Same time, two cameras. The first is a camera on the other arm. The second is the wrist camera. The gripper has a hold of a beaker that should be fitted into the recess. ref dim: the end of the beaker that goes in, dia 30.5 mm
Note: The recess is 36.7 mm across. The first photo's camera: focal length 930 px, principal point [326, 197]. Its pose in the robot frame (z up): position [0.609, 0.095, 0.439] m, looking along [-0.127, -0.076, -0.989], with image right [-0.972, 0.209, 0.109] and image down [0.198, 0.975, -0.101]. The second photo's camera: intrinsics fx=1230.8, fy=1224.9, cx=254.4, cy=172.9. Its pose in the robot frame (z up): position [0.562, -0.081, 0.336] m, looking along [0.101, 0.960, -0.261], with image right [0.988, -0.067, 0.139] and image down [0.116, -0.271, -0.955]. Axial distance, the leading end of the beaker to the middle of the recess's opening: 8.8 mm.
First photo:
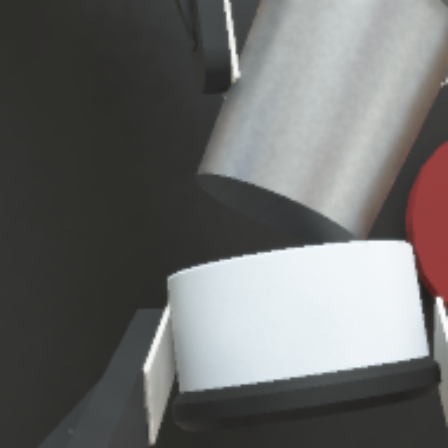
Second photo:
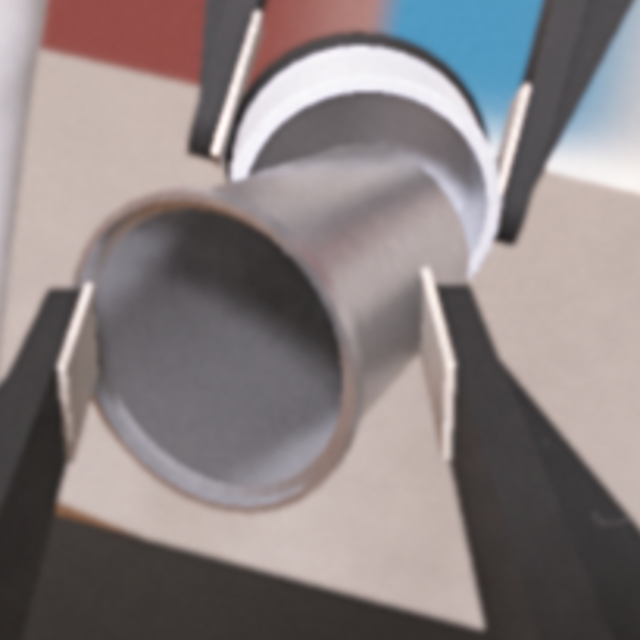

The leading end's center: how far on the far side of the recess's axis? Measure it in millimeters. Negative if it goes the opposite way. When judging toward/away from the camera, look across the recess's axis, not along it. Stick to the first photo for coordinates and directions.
3
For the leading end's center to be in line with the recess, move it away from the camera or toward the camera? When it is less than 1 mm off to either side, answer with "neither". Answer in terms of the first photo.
Toward
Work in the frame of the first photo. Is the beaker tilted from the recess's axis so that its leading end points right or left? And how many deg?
Left, 30.5°
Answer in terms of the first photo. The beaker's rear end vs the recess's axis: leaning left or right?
Right
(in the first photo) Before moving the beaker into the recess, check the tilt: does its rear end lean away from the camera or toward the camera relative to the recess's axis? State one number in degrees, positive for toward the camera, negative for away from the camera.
-4.0
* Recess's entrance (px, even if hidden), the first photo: [289, 263]
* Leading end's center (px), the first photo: [278, 214]
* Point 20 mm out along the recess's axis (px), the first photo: [273, 146]
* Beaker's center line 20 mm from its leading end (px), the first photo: [322, 110]
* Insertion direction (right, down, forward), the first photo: [0.14, 0.98, -0.16]
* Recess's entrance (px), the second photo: [364, 207]
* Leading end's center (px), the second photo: [369, 247]
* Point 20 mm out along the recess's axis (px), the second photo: [374, 261]
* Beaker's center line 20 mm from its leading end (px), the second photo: [300, 292]
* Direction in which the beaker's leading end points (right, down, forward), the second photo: [0.53, -0.24, 0.82]
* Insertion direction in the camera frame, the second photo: [0.02, -0.34, 0.94]
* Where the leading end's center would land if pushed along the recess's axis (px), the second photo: [365, 224]
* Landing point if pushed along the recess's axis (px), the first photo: [285, 265]
